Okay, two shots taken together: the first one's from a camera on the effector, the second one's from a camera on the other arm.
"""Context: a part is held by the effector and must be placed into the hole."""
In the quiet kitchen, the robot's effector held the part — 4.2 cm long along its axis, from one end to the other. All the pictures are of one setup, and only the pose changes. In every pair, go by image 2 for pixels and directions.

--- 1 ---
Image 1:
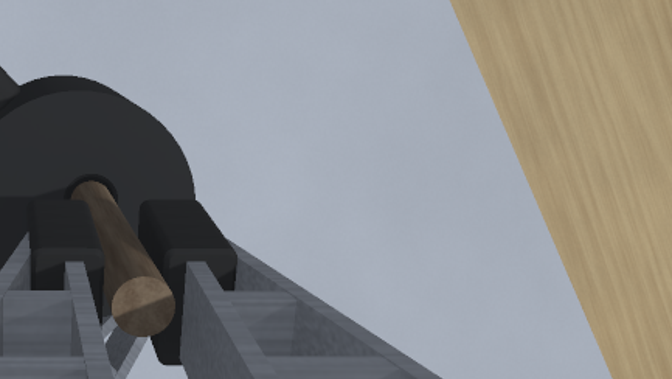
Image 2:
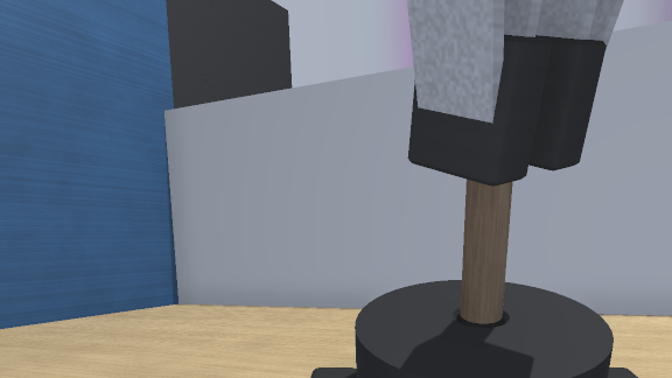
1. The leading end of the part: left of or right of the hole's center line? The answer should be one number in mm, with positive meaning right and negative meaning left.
0.0
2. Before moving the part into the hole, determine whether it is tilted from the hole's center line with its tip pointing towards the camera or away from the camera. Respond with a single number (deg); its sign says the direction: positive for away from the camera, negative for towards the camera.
0
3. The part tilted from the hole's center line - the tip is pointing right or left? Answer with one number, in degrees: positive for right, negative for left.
0
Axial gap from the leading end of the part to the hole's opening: 0.2 mm

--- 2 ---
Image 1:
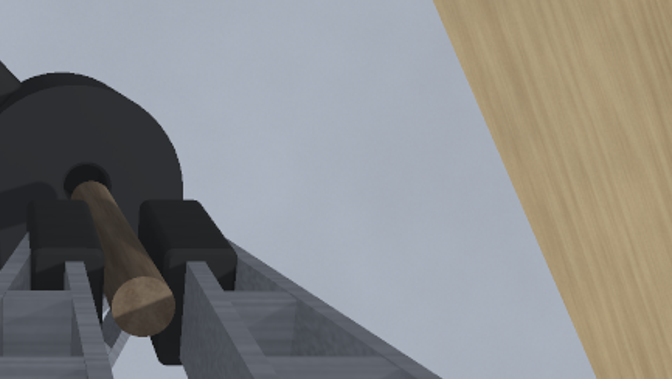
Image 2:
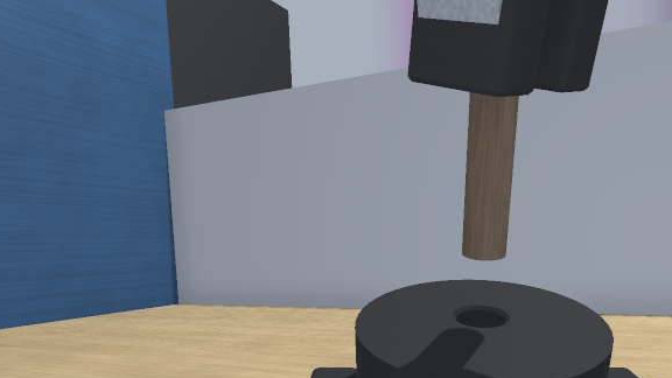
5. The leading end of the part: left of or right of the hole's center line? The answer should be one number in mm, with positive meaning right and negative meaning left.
-0.2
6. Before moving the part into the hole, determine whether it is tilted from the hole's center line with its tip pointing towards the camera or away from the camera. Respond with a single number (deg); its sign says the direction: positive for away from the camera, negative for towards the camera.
0
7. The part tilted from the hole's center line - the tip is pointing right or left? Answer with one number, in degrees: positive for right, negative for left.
0
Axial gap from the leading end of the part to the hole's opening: 9.5 mm

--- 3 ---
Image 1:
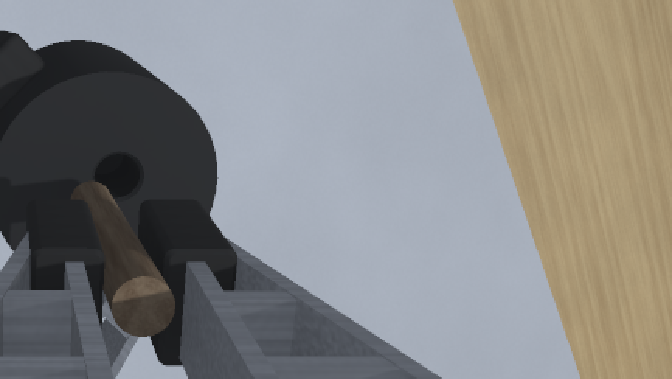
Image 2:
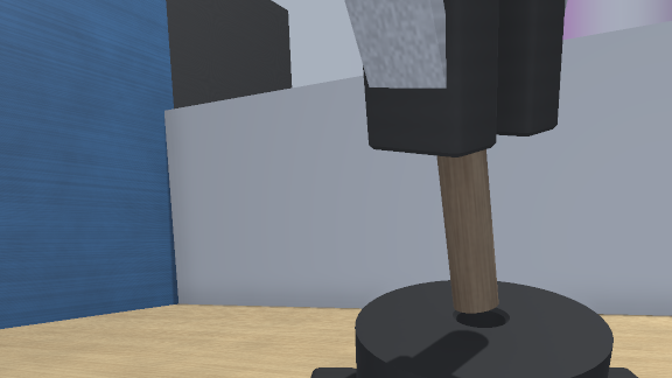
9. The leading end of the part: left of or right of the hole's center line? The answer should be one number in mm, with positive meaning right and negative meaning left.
-0.8
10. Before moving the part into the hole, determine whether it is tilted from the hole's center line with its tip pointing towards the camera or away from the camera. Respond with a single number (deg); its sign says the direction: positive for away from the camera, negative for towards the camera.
-1
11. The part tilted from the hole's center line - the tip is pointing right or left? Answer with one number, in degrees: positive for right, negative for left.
8
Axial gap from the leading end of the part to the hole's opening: 3.9 mm

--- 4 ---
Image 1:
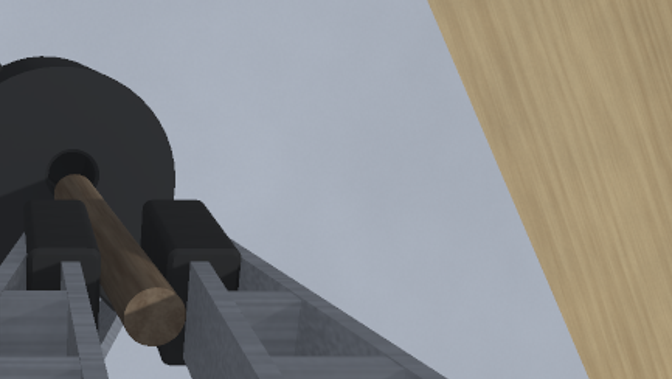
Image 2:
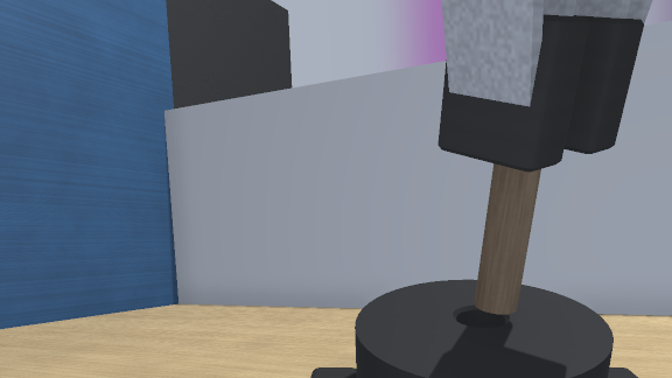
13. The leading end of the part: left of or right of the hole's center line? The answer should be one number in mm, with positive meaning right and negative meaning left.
1.9
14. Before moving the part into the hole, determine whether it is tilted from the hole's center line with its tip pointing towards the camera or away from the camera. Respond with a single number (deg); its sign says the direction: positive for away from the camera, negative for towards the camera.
-1
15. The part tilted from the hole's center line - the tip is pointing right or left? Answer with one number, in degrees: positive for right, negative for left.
-4
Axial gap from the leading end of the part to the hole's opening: 2.2 mm
